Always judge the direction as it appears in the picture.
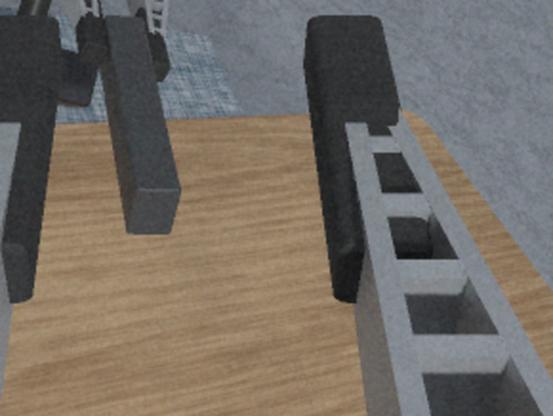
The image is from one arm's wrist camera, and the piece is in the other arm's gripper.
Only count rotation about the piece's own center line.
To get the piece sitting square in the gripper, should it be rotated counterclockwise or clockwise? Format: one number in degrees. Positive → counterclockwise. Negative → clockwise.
-14
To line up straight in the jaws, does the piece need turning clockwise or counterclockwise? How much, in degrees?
14° clockwise
